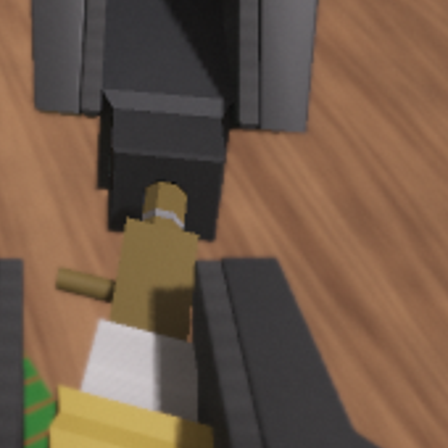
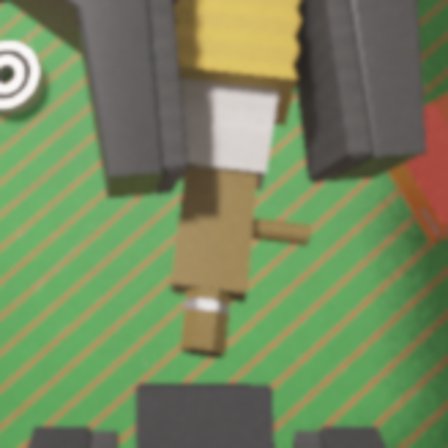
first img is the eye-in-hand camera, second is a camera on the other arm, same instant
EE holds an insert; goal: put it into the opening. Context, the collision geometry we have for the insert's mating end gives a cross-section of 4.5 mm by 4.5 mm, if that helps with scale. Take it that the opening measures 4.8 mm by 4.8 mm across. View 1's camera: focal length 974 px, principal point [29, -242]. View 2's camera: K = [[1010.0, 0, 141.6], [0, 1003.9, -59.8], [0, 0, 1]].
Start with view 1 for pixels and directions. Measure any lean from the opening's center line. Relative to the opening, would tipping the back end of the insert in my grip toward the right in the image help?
Yes
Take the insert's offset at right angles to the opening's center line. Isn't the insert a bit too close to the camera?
Yes
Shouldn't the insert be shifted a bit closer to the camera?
No
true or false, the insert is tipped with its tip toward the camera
true
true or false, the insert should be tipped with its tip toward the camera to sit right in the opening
false
